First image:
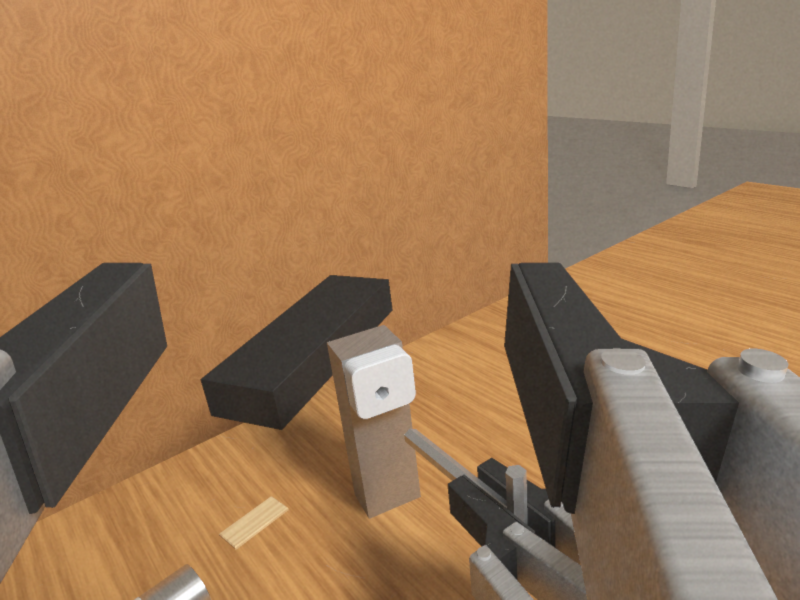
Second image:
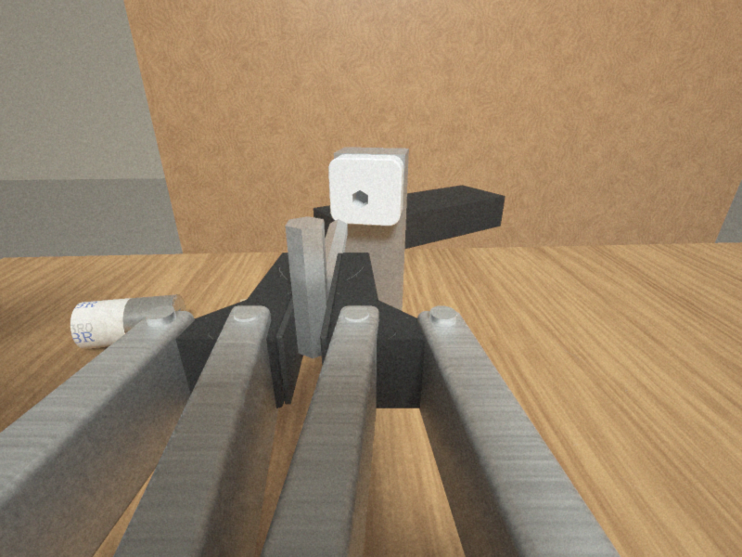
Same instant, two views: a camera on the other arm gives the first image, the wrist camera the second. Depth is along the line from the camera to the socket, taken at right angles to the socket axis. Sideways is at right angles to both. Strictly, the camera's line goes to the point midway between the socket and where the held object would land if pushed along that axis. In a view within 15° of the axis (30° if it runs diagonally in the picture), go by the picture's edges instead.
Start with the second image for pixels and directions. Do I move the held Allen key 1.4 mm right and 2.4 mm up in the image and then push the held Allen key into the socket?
No. Tilt the held Allen key's tail end 9° left, pivoting on its tip. Then make that move, and slide it straight in.
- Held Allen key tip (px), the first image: [409, 434]
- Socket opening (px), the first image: [382, 393]
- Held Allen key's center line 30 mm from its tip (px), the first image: [451, 468]
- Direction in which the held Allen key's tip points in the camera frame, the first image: [-0.57, -0.30, 0.76]
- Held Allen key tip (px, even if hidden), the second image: [338, 228]
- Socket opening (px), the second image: [360, 199]
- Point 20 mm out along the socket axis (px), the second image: [350, 211]
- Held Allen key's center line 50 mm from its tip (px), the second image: [323, 291]
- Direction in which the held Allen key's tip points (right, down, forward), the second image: [0.00, -0.44, 0.90]
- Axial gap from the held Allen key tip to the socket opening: 34.3 mm
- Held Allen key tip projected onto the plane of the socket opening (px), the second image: [357, 204]
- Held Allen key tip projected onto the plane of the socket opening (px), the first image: [380, 398]
